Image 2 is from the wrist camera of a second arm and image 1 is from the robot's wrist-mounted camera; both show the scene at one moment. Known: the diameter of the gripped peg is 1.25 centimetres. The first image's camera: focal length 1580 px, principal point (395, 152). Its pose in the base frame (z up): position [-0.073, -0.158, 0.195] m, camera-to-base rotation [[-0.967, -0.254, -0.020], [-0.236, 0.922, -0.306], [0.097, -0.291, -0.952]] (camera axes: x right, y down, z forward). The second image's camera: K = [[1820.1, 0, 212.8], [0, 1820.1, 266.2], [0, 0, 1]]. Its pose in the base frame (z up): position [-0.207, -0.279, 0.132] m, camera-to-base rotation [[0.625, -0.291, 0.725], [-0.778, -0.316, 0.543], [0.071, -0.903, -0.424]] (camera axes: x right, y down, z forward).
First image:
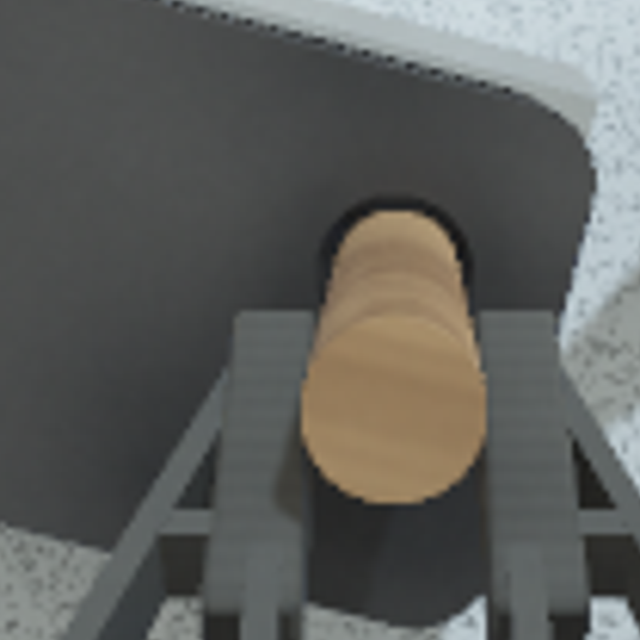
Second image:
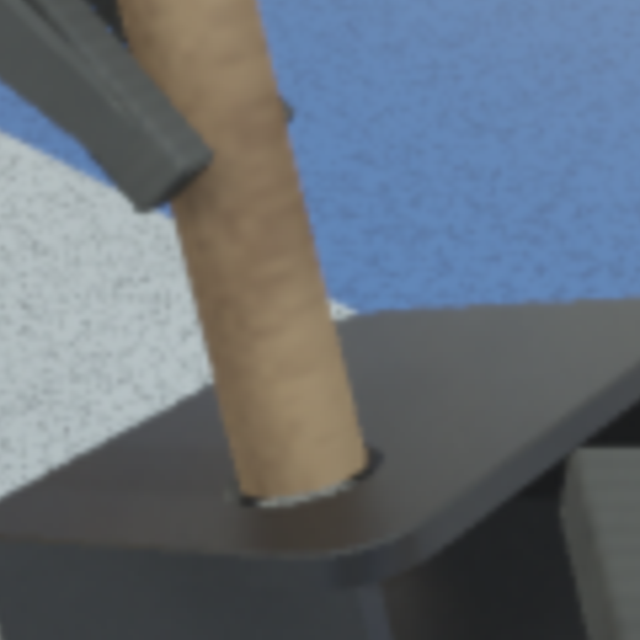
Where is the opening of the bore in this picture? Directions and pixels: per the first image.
(394, 273)
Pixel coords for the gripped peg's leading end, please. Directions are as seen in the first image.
(396, 272)
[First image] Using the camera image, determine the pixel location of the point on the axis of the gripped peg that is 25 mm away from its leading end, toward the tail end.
(395, 321)
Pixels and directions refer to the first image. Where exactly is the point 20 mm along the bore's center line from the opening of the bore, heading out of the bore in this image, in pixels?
(394, 310)
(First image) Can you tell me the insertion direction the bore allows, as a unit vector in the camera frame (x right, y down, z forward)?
[0.00, -0.09, 1.00]
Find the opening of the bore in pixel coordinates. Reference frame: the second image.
(303, 474)
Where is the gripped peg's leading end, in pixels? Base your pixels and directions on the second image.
(303, 473)
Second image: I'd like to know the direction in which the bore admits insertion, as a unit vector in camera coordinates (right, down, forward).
[0.23, 0.95, 0.18]
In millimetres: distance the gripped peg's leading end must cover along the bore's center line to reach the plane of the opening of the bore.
0.2 mm
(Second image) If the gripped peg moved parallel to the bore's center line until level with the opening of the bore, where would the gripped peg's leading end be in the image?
(303, 474)
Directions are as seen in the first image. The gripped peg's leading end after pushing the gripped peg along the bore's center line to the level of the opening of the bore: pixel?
(396, 272)
